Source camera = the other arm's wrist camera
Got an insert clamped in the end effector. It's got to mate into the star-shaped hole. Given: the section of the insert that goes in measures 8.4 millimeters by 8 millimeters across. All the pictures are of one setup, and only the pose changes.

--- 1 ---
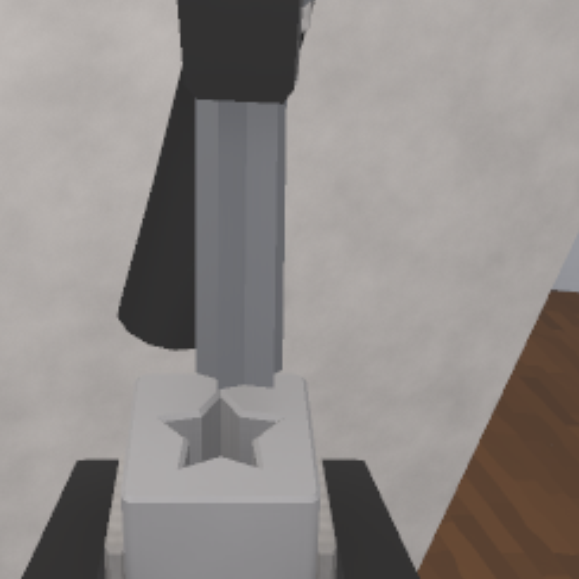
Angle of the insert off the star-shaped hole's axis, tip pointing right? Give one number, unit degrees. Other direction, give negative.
-0.1
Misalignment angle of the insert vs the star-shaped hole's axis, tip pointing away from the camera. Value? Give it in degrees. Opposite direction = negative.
-18.0
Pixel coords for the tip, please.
(240, 376)
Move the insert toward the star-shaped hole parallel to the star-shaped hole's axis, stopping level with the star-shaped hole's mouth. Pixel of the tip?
(240, 402)
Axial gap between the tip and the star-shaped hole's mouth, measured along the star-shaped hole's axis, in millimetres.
3.1 mm

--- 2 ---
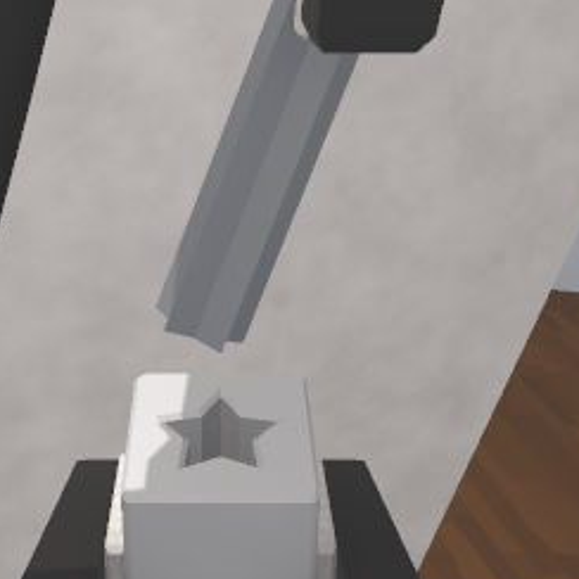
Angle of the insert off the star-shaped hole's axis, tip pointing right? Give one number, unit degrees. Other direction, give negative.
-21.0
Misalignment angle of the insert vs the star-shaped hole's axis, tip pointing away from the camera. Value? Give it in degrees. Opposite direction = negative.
-14.4
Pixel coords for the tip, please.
(197, 329)
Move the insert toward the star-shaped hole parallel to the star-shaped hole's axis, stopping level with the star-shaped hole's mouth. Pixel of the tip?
(198, 428)
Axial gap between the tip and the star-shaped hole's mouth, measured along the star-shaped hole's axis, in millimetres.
10.9 mm

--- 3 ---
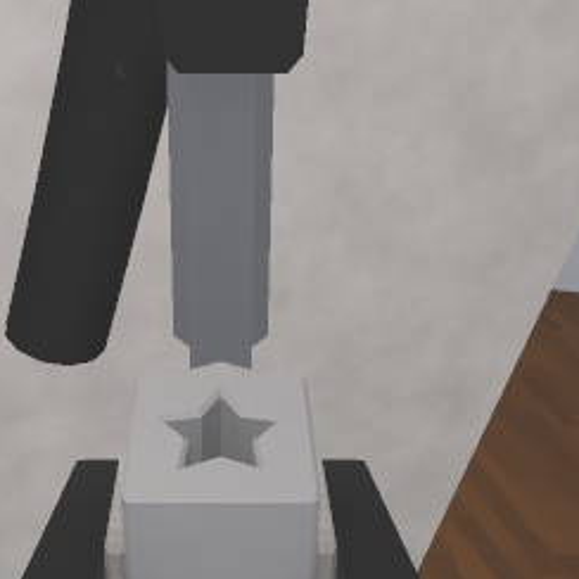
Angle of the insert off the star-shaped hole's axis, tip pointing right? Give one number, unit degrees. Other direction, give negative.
0.0
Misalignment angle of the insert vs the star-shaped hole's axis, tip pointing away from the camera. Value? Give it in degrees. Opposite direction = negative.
0.0
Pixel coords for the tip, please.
(220, 345)
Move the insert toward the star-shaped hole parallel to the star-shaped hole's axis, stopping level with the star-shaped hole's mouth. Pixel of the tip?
(220, 430)
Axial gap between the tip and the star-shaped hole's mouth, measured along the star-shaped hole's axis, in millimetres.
9.4 mm

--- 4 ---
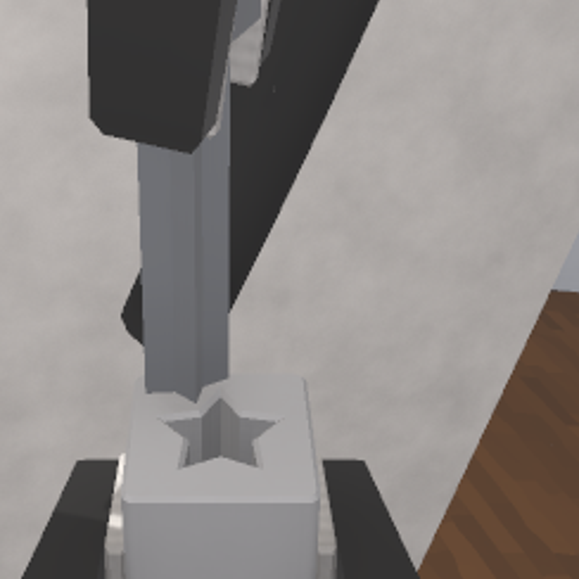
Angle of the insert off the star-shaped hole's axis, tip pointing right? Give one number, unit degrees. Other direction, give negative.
-0.1
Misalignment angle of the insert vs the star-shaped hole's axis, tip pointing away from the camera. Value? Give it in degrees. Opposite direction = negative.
-2.5
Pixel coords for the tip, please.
(183, 378)
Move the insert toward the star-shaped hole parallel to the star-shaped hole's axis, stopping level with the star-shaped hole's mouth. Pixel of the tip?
(183, 381)
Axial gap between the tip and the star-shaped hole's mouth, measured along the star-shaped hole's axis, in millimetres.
0.3 mm

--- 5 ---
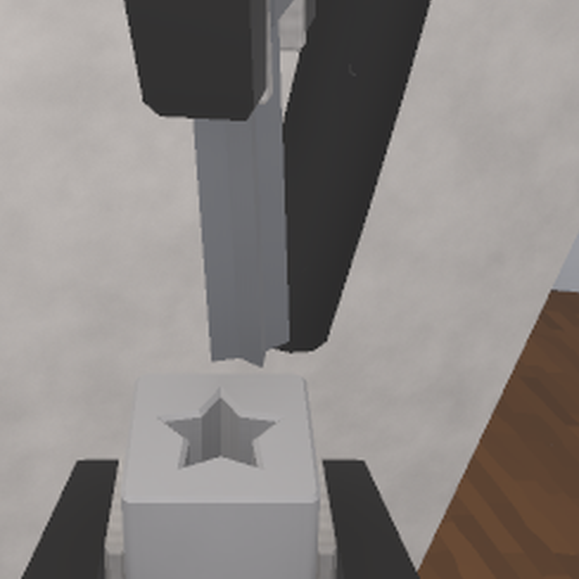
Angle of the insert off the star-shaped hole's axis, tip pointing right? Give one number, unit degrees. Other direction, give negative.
3.3
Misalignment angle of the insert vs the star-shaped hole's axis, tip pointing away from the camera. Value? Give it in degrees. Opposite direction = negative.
0.1
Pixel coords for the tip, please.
(245, 344)
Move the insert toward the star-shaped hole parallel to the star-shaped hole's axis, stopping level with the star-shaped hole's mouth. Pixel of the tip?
(245, 361)
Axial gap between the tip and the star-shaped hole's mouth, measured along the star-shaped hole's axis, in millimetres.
2.1 mm

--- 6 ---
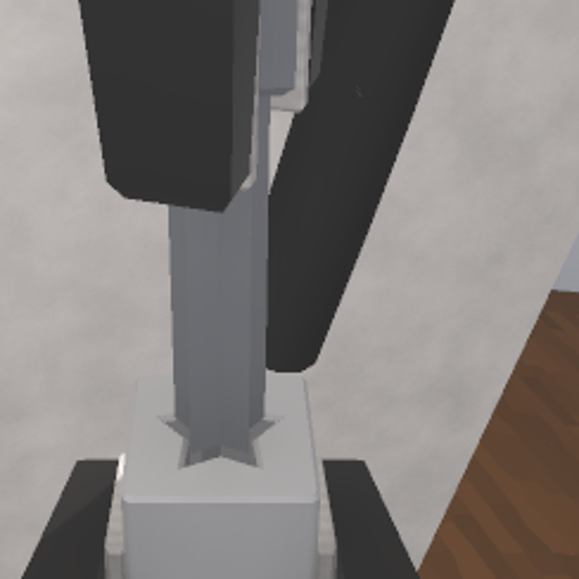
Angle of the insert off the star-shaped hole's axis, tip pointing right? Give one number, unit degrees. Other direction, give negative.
0.3
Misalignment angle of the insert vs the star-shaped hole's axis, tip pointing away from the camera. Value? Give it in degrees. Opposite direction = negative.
0.1
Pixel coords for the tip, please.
(219, 427)
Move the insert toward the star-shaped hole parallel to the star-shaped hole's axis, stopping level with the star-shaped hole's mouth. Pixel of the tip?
(219, 428)
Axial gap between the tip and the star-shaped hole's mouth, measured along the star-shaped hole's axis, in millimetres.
0.2 mm

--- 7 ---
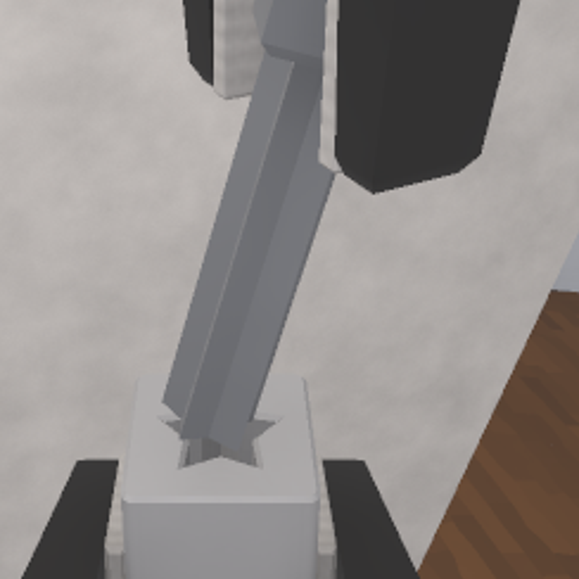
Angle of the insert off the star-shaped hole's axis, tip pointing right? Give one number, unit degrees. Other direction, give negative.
-15.1
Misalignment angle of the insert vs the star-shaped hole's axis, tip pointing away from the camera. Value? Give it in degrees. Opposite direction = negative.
-3.4
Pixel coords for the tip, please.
(207, 420)
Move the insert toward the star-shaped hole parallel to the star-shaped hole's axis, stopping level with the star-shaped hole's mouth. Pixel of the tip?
(207, 450)
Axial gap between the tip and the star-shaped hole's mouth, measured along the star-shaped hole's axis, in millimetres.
3.4 mm

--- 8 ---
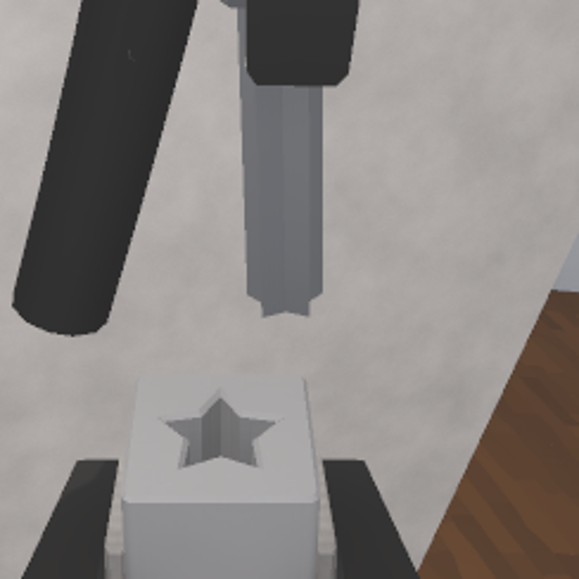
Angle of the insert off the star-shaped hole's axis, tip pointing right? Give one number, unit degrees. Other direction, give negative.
2.5
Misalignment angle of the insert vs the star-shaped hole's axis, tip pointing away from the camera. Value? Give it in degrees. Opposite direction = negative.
-1.5
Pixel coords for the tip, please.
(285, 300)
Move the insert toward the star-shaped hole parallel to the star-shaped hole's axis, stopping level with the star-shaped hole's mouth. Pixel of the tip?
(284, 306)
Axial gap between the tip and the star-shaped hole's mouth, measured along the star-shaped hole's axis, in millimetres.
0.7 mm
